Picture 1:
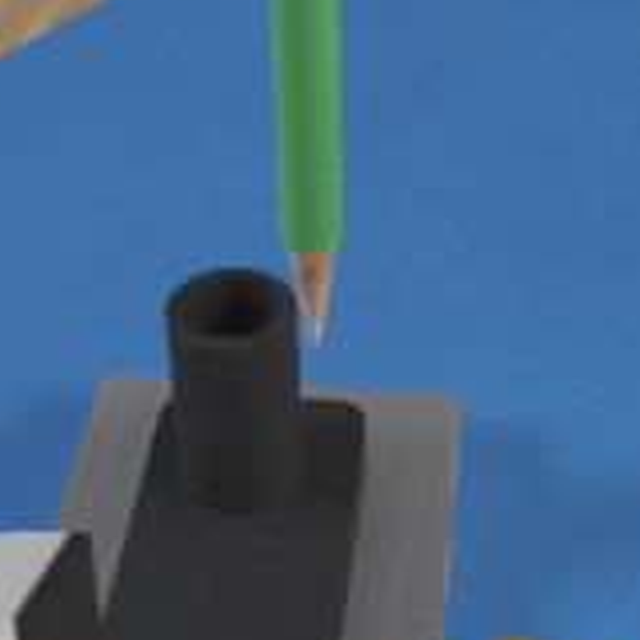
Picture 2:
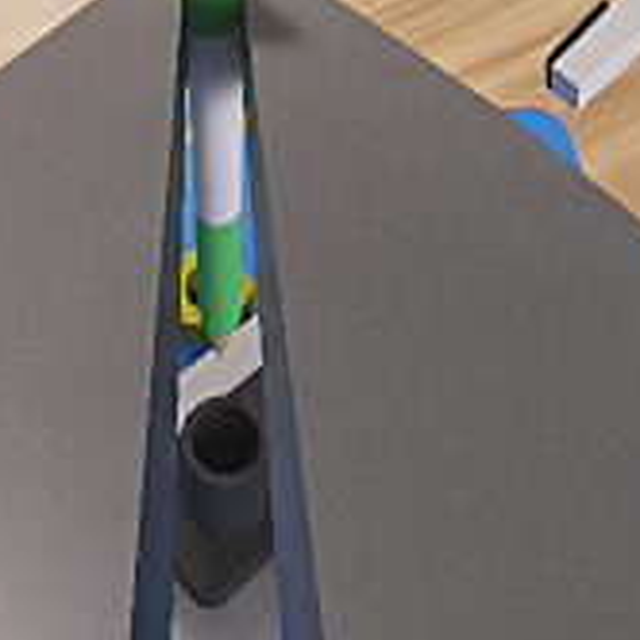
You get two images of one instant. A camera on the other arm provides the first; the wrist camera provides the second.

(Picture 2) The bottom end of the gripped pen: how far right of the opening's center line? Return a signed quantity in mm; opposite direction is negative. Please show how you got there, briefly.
Lower end at (220, 359), opening at (225, 439)
Gap along the axis ≈ 1.5 mm
Pushed straight in, it lands at (220, 362)
Its miss has a component of 3.2 px left
Scale that way ≈ 5.2 px/mm
Offset = 3.2 / 5.2 = 0.6 mm
Answer: -0.6
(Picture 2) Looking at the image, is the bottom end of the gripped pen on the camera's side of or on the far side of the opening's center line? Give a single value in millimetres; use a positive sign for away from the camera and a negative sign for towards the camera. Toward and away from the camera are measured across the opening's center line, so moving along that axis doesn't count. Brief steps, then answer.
Picture 2: lower end at (220, 359), opening at (225, 439)
Picture 1: lower end at (315, 345), opening at (231, 305)
Let g be the gap along the axis, d the offset away from picture 2's camera, and s the offset to the right in picture 2
s ≈ -0.6 mm
In picture 2 it looks 14.6 mm out along the axis: 0.35 g + 0.94 d = 14.6
In picture 1 it looks -5.7 mm out along the axis: 0.78 g - 0.47 d - 0.4 s = -5.7
Solving: g = 1.4 mm, d = 15.0 mm
Answer: 15.0
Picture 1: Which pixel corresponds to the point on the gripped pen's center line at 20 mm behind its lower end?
(311, 216)
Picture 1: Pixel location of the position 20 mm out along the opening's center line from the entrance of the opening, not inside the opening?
(222, 179)
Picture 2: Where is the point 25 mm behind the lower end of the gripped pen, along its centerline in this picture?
(219, 299)
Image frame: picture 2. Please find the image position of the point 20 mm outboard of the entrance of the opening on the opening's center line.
(224, 396)
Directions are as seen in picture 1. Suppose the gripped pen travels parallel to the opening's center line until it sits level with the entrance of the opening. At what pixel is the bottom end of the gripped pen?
(315, 354)
